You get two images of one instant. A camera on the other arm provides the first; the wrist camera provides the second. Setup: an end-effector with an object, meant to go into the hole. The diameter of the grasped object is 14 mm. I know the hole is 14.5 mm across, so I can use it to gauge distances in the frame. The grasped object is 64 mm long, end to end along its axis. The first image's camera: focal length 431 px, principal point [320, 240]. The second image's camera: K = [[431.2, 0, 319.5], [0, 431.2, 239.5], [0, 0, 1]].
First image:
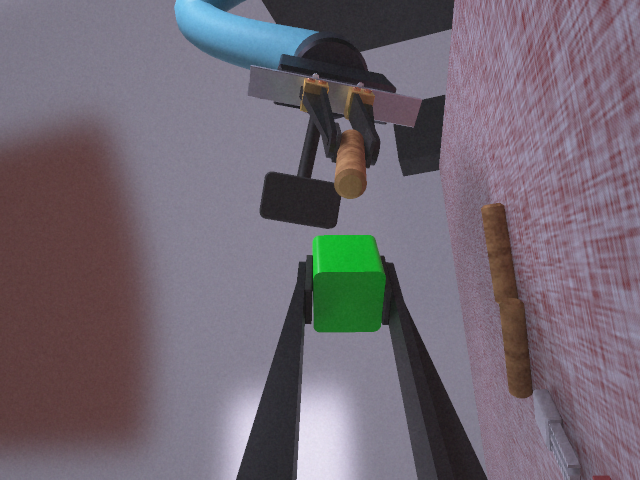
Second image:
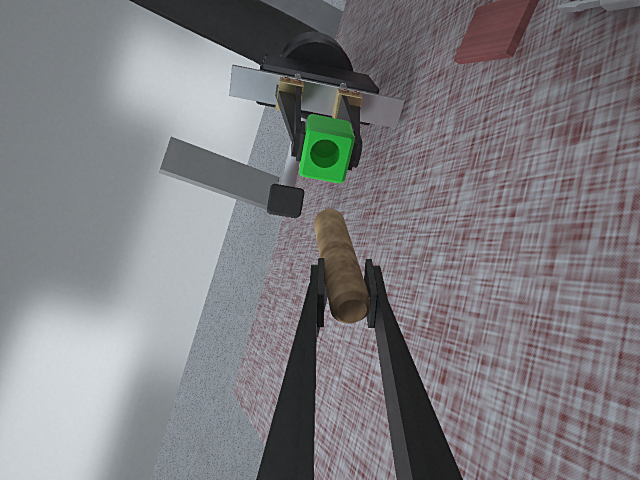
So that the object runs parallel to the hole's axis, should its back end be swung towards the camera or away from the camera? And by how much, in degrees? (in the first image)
Towards, 1°

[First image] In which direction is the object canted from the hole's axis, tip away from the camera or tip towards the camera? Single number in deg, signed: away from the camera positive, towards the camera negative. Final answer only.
-1

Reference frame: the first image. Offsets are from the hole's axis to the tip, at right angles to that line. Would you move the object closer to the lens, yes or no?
No

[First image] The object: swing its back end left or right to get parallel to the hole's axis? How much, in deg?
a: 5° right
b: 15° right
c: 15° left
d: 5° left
d

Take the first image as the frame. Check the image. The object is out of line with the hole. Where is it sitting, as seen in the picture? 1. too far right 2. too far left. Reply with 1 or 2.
1
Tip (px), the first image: [350, 185]
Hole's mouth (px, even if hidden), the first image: [340, 264]
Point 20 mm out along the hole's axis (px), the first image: [337, 239]
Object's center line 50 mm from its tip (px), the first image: [350, 148]
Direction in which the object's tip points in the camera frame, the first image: [-0.07, 0.50, -0.87]
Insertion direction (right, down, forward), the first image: [0.03, 0.51, -0.86]
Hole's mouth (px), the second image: [324, 153]
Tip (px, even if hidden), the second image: [328, 220]
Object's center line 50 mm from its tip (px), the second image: [345, 286]
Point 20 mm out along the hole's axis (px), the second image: [325, 168]
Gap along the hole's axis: 28.0 mm
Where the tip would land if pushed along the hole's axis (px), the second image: [327, 195]
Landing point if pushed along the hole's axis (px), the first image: [357, 216]
